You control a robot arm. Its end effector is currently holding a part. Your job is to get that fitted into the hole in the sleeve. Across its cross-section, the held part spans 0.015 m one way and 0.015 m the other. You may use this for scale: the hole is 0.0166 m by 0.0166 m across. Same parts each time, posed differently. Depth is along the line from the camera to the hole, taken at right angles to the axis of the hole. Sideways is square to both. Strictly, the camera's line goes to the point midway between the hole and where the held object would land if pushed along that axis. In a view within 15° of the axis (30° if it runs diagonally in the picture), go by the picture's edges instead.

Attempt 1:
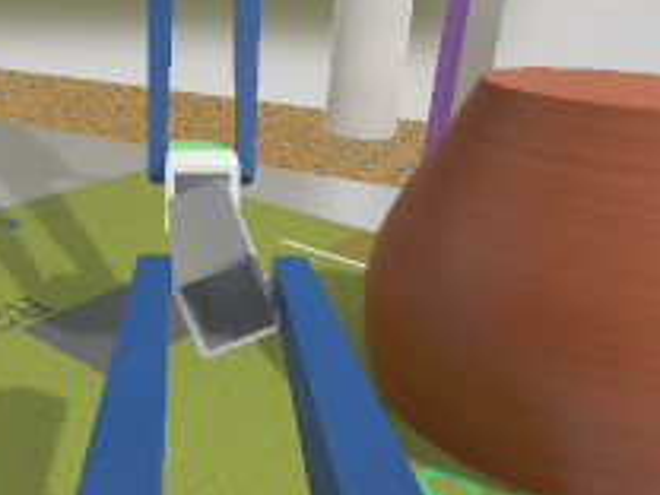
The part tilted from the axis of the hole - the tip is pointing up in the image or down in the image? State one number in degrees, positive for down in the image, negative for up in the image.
0
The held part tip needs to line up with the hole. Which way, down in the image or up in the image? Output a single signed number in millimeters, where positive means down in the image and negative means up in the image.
8.4
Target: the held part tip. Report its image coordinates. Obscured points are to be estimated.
[206, 216]
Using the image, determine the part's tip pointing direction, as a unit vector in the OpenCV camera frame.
[0.00, -0.31, 0.95]

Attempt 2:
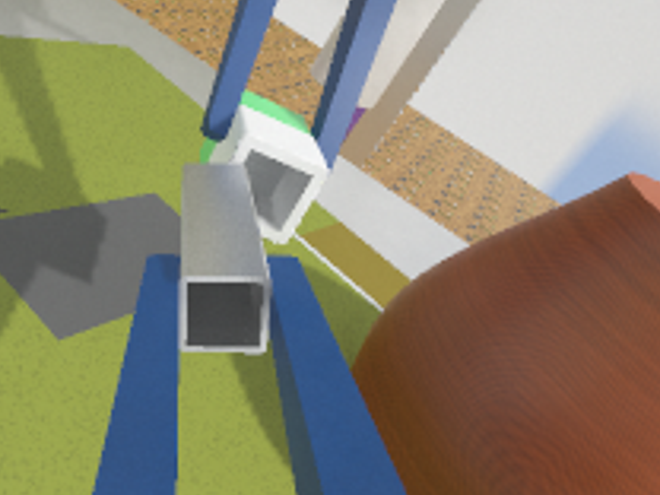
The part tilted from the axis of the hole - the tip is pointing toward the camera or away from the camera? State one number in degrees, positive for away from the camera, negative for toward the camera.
3
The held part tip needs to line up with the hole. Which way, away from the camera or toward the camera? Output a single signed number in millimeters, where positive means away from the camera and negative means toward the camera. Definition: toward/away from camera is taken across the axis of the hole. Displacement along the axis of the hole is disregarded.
3.2
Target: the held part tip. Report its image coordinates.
[213, 193]
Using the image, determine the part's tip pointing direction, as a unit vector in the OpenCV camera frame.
[0.03, -0.44, 0.90]

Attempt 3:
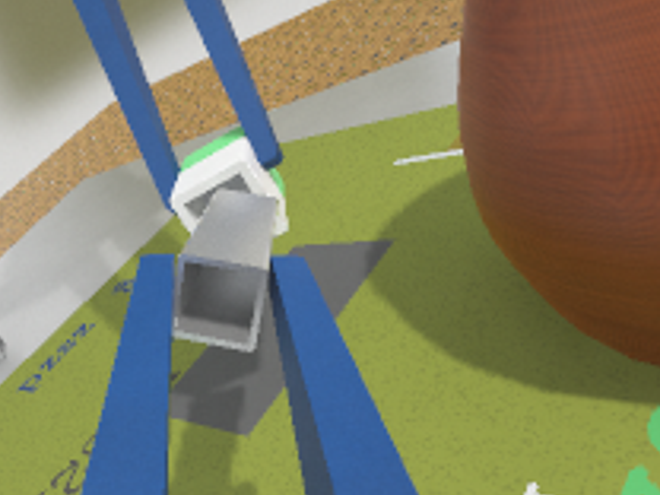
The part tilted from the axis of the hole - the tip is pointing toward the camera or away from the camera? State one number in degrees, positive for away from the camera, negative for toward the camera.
7
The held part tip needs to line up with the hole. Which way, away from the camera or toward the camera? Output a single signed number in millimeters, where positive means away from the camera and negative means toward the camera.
2.7
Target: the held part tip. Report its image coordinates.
[242, 223]
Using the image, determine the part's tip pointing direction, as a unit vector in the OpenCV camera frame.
[0.19, -0.27, 0.94]

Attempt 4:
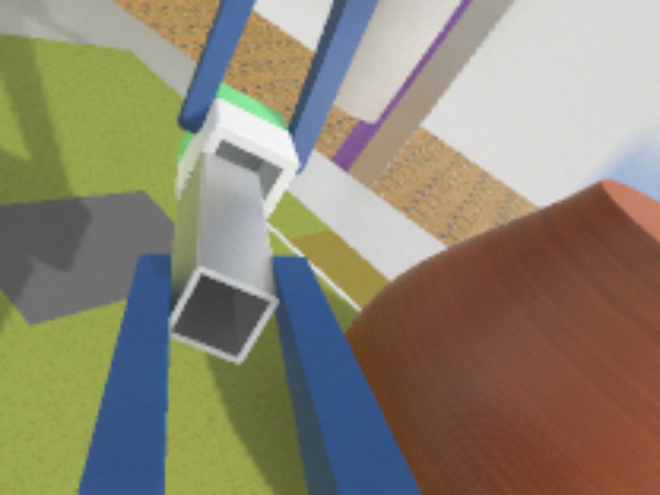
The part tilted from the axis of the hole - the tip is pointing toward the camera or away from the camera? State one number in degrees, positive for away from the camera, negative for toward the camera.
1
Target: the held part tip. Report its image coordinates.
[218, 190]
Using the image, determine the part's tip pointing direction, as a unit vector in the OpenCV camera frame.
[0.06, -0.46, 0.89]

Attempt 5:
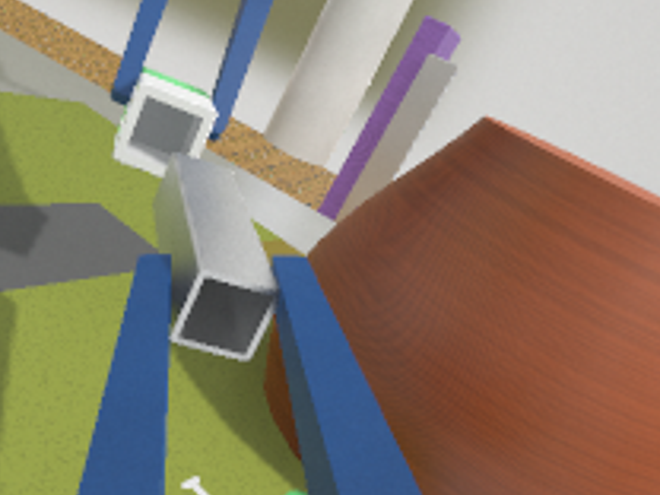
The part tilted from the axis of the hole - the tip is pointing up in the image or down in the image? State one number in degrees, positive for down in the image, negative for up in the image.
-8
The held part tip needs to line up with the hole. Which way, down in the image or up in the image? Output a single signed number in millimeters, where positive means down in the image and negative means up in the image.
-6.7
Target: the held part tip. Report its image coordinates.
[191, 188]
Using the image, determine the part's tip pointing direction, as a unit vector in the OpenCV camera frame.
[-0.07, -0.47, 0.88]

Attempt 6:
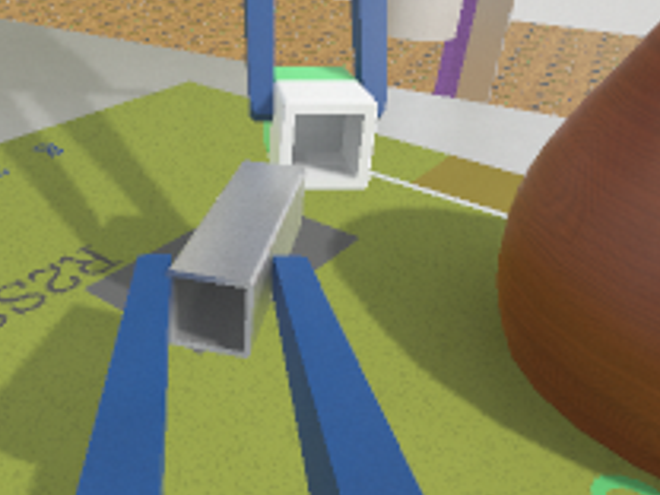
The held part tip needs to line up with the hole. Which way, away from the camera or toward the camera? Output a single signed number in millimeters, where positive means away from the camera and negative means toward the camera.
-0.2
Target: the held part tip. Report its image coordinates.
[271, 193]
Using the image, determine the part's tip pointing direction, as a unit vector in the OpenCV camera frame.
[0.33, -0.43, 0.84]

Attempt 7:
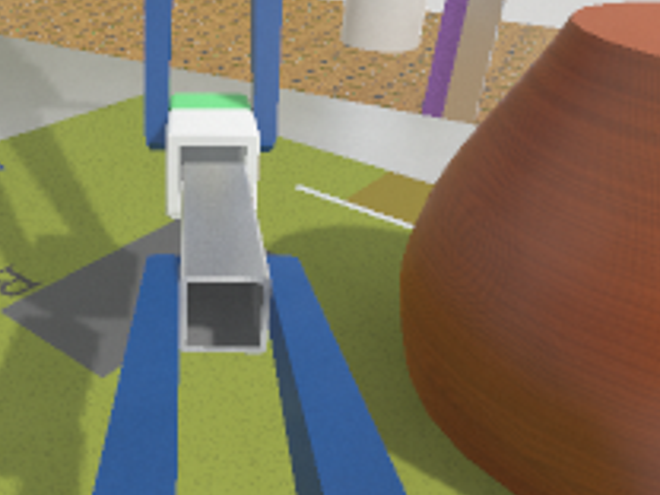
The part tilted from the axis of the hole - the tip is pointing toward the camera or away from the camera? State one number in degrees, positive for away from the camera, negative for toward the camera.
0
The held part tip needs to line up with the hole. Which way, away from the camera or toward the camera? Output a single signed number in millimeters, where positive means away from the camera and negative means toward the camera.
0.0
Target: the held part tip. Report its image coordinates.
[213, 193]
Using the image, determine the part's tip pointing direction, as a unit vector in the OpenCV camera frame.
[0.03, -0.44, 0.90]

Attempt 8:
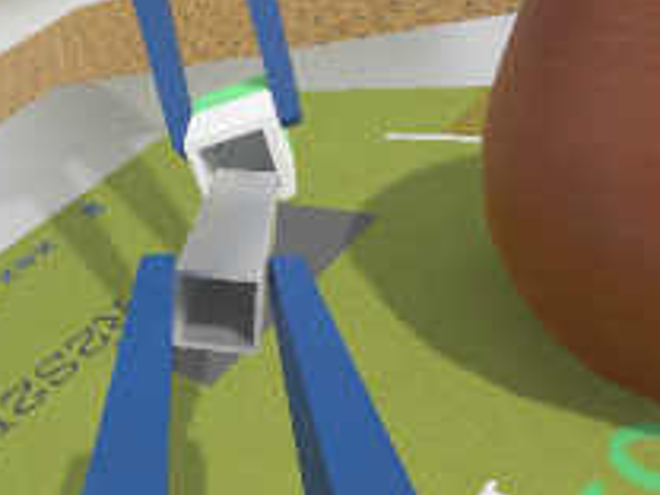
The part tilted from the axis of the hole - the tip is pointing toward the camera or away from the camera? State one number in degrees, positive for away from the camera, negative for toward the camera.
4
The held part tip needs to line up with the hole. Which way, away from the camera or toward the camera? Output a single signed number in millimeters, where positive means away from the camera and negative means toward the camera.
-3.5
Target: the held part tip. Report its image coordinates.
[245, 200]
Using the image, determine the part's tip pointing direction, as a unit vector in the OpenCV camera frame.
[0.19, -0.40, 0.90]
